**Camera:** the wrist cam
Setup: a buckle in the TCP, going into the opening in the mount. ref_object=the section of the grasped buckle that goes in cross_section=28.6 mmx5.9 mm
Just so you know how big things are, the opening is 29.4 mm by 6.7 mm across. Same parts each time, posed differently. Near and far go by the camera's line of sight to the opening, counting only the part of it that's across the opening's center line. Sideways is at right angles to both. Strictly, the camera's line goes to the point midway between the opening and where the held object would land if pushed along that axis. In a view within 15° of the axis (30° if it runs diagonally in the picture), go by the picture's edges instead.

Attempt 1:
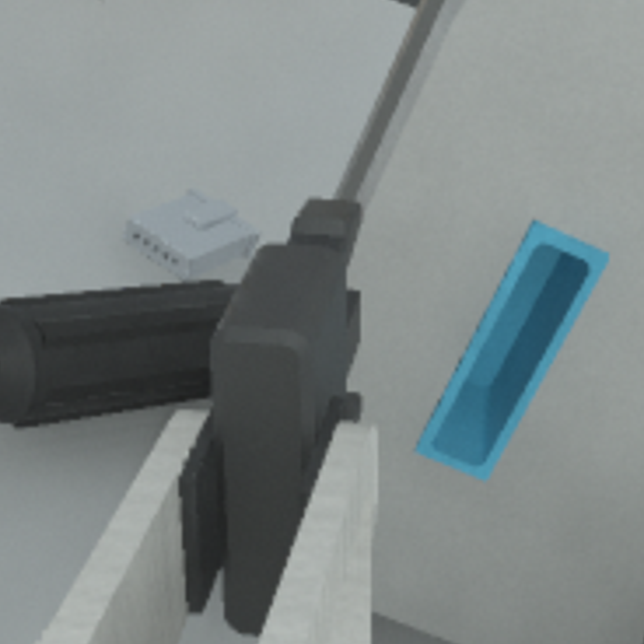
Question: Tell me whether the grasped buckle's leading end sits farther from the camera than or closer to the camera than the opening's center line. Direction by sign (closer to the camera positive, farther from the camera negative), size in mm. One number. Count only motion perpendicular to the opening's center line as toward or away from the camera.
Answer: 3.8
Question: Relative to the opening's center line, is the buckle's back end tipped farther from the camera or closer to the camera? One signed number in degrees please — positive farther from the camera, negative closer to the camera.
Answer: -1

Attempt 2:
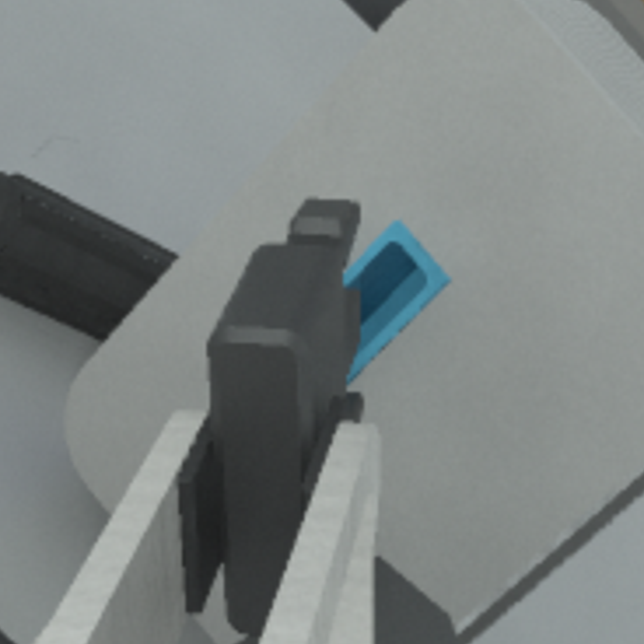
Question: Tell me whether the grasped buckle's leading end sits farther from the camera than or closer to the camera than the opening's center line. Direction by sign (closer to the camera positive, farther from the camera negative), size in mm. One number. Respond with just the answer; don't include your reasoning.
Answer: 7.1
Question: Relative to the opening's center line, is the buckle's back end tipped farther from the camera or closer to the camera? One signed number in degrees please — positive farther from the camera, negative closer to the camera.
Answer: -11

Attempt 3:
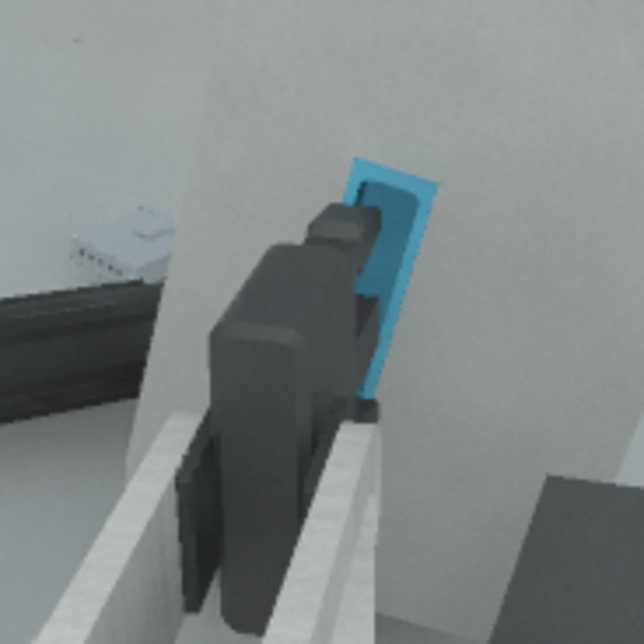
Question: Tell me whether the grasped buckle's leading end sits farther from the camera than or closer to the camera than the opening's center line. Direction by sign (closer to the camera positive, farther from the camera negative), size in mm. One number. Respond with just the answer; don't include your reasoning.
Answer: -0.4

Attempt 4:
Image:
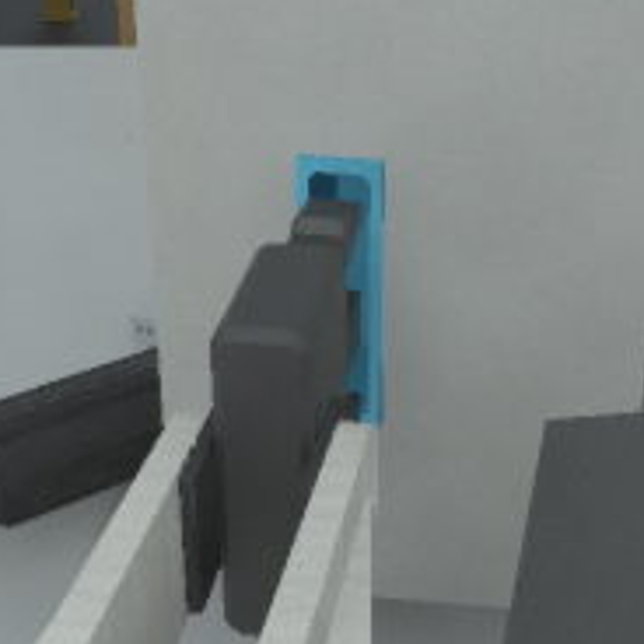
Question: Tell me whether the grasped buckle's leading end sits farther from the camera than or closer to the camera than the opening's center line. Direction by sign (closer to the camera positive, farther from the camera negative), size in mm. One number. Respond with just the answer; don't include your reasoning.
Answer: -0.3
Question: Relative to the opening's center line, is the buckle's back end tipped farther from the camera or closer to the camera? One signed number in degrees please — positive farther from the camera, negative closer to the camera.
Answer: 0
